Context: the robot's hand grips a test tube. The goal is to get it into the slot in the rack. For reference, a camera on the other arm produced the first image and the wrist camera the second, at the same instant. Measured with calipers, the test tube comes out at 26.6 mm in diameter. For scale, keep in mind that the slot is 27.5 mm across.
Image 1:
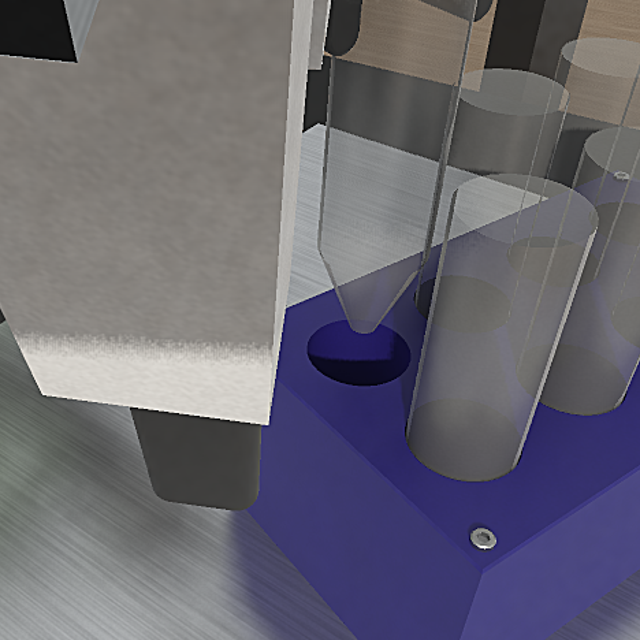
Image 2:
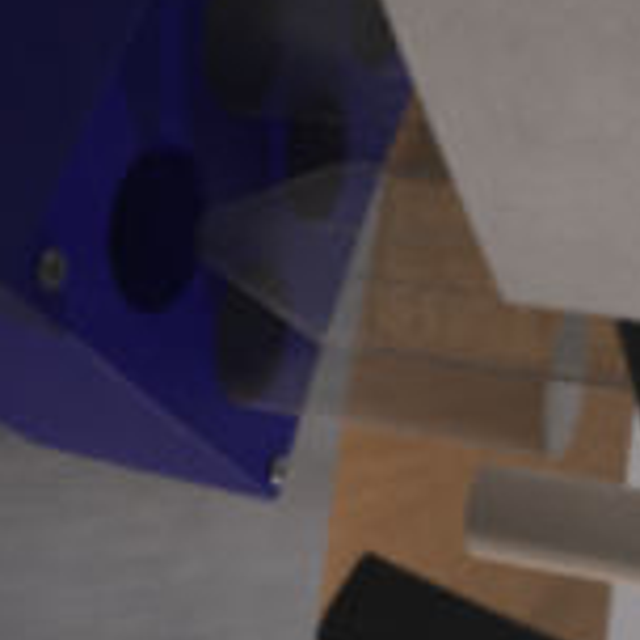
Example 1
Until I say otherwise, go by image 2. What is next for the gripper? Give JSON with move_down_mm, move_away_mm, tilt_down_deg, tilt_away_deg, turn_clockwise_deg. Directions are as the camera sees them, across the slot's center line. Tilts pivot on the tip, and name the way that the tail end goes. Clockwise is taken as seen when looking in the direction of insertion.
{"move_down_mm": -0.2, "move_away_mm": -0.3, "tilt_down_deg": 0, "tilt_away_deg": 0, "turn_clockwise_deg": 0}
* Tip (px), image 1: [362, 325]
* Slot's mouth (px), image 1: [358, 351]
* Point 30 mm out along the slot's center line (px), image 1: [370, 255]
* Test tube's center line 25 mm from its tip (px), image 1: [373, 242]
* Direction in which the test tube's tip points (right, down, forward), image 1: [-0.01, 0.73, 0.68]
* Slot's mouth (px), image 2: [159, 228]
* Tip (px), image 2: [205, 235]
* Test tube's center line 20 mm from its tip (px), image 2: [316, 250]
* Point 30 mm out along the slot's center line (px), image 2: [321, 249]
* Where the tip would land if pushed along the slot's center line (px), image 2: [160, 229]
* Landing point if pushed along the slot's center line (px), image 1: [359, 352]
